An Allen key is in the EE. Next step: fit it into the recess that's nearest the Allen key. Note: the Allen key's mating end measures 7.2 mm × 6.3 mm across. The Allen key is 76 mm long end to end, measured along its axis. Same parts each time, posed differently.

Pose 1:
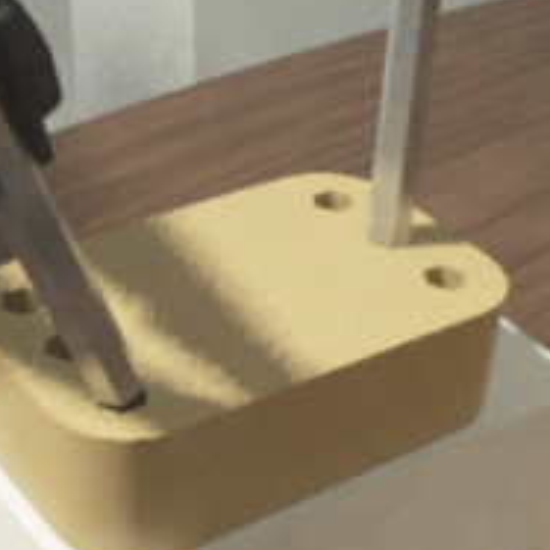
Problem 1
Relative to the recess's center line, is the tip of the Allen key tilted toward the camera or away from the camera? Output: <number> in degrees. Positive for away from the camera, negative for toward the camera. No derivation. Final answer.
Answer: 12

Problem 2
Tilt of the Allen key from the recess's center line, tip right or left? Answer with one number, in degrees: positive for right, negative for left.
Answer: 18

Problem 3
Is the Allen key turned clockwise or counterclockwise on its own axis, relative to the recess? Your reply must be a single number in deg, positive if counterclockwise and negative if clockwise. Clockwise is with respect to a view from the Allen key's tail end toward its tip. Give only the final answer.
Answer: 3

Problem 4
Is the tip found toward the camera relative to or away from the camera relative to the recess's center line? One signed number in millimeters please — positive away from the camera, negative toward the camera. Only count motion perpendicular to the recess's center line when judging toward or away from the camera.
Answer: 0.1
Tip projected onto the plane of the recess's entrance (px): (121, 395)

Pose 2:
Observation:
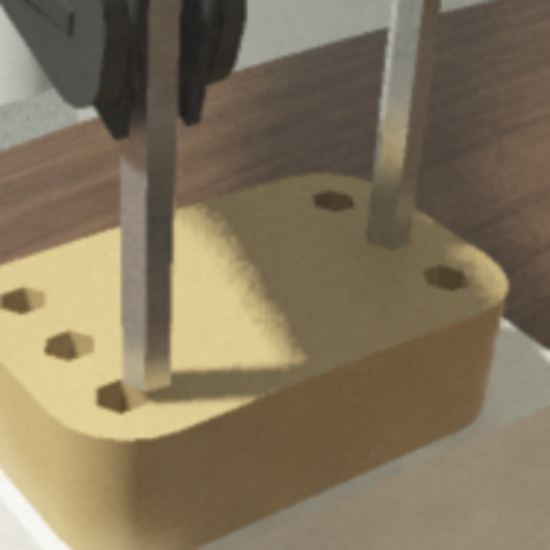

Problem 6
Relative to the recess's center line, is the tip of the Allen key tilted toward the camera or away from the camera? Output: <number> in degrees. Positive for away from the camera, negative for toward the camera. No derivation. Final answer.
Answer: 1

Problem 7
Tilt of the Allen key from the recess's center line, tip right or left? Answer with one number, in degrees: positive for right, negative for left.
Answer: -1

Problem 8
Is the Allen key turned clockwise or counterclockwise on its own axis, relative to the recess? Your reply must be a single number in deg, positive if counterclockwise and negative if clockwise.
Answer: -7

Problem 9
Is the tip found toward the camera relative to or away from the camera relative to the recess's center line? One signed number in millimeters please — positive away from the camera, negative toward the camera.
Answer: 1.5
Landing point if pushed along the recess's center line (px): (147, 388)
